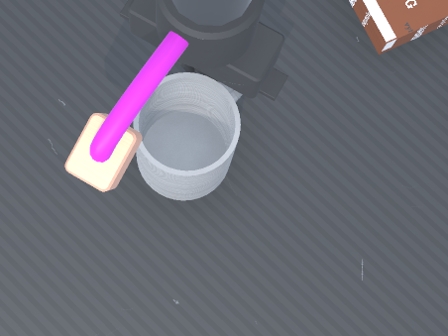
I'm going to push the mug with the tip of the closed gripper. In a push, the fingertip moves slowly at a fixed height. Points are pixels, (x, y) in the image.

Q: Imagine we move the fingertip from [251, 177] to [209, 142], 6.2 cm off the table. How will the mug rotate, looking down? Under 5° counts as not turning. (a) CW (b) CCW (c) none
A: c
